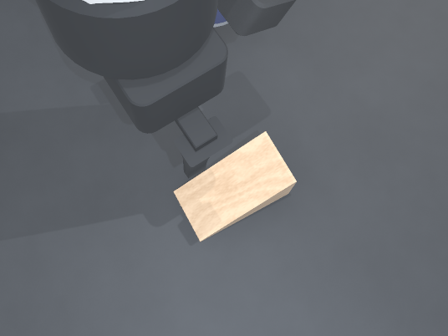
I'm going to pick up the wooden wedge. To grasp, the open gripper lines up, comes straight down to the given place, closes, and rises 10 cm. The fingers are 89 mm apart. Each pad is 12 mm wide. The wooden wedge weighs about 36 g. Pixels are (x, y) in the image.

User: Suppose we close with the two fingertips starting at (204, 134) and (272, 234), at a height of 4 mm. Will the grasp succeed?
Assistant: Yes.
